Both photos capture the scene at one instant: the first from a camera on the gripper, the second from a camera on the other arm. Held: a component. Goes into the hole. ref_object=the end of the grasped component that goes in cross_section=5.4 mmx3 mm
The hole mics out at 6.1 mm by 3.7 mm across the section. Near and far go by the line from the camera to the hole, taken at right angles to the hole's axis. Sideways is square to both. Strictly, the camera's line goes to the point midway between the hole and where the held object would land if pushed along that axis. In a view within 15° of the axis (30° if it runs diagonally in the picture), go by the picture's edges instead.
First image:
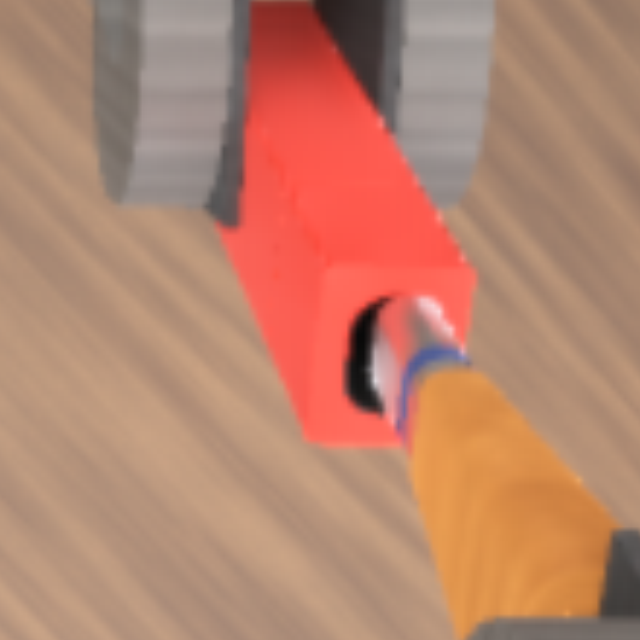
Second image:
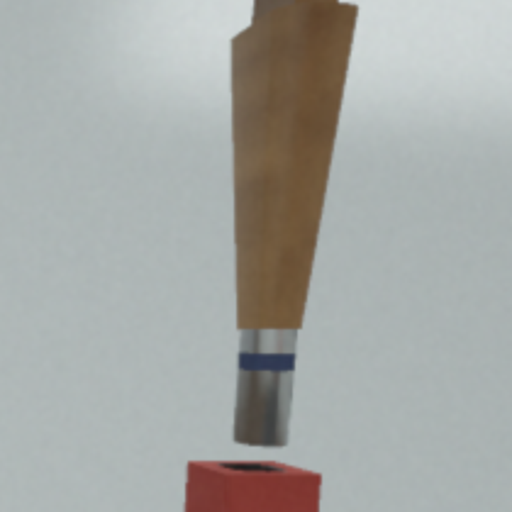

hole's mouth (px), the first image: [388, 356]
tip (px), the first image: [405, 344]
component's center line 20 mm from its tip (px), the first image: [526, 576]
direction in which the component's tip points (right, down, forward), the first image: [0.01, -0.40, 0.92]
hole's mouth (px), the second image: [251, 467]
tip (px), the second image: [259, 443]
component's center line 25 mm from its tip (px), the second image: [286, 82]
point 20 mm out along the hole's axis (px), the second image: [272, 189]
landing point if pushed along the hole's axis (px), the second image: [257, 469]
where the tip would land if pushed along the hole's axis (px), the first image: [395, 325]
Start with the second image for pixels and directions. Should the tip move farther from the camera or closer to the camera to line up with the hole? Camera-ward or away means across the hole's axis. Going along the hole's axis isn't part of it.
farther
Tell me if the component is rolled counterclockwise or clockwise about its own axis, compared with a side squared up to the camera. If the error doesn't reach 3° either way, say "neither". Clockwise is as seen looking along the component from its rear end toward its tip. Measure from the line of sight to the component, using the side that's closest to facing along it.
counterclockwise
